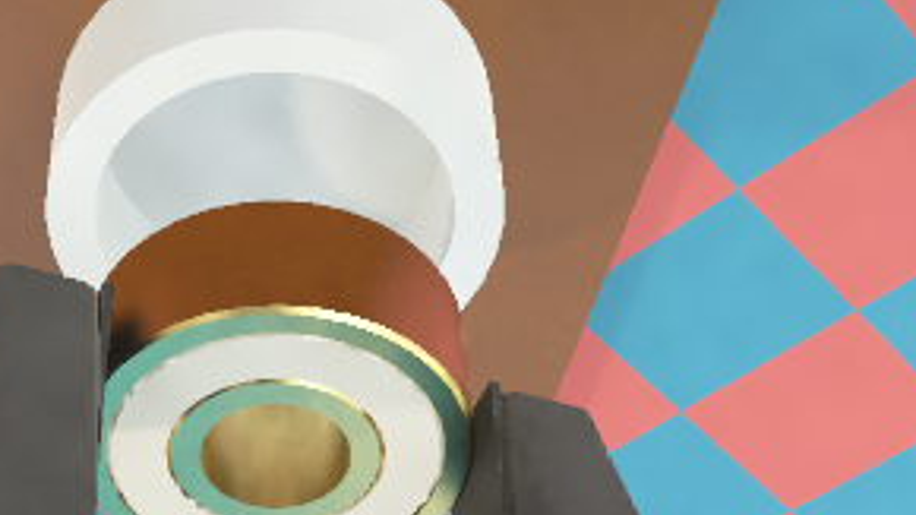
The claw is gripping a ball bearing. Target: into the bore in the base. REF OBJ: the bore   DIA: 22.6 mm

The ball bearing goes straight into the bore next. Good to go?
Yes. It's lined up and straight, so push it straight in.
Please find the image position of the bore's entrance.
(275, 220)
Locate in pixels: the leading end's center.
(275, 347)
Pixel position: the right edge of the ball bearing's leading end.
(463, 347)
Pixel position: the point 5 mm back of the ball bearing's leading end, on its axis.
(275, 408)
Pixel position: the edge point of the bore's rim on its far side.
(275, 351)
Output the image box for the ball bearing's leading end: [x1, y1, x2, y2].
[86, 200, 462, 475]
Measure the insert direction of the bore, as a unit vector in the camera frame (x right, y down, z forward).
[0.00, -0.69, 0.72]
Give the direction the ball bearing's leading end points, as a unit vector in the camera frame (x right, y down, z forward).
[0.00, -0.69, 0.72]
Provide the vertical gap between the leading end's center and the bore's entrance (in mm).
11.6
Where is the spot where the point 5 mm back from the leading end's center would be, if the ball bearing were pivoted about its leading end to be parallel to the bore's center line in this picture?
(275, 408)
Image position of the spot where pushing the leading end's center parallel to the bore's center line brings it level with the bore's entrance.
(275, 220)
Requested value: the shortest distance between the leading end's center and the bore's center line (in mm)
0.0
